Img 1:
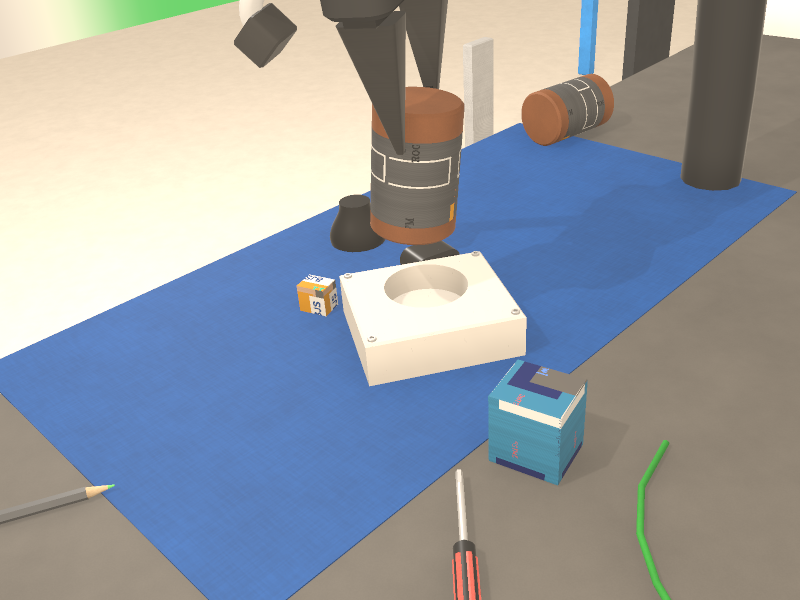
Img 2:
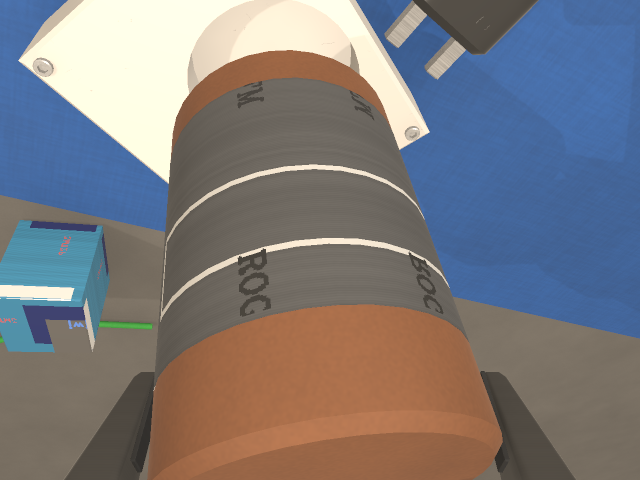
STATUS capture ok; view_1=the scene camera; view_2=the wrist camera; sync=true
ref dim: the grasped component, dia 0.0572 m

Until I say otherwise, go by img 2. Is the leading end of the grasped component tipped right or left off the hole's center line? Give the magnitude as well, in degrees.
Left, 2°
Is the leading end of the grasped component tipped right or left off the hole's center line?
Left
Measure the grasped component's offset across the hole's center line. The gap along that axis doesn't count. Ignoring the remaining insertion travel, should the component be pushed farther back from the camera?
Yes.
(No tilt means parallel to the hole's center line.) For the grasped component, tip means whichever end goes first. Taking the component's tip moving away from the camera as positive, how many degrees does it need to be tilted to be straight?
5°
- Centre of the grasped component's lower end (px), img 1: [412, 226]
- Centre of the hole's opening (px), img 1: [426, 285]
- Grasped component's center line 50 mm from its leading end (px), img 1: [415, 156]
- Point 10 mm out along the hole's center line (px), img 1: [425, 272]
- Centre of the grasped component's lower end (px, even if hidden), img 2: [282, 144]
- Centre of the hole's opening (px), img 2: [275, 87]
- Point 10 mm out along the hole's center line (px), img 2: [276, 102]
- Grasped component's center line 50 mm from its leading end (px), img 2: [304, 299]
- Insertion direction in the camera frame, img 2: [-0.11, -0.71, 0.70]
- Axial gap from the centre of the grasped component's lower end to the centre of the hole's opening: 44 mm
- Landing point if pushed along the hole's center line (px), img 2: [275, 67]
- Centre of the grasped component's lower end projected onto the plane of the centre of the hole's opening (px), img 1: [416, 283]
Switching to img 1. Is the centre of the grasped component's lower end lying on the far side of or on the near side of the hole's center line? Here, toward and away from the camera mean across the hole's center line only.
Far side
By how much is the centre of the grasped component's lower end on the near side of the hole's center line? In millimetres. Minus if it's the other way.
-3
